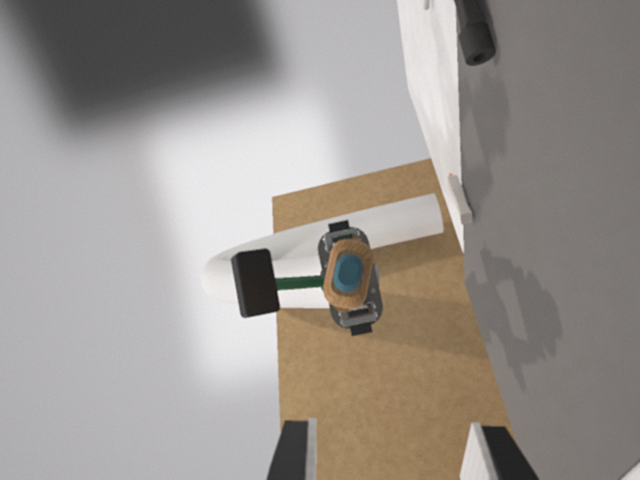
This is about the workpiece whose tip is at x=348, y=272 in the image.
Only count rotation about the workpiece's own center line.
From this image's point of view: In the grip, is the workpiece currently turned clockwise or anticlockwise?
Clockwise

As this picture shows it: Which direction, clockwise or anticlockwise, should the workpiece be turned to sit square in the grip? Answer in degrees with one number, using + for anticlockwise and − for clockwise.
24
